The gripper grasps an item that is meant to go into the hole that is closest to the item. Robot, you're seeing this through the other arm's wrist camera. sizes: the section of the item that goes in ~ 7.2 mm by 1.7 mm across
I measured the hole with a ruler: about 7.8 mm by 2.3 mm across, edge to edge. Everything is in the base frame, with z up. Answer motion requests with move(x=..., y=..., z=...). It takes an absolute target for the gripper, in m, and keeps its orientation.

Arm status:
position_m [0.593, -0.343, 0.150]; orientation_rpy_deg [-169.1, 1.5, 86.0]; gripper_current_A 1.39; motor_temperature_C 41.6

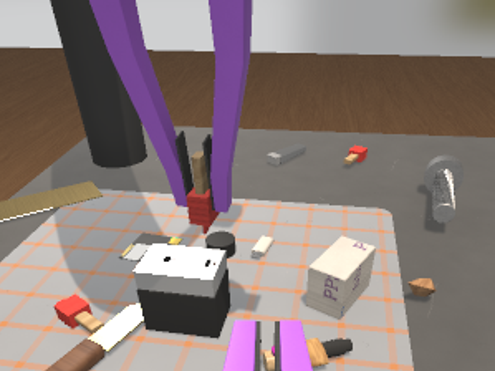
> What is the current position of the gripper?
[0.593, -0.343, 0.150]
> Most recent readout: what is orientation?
[-169.1, 1.5, 86.0]
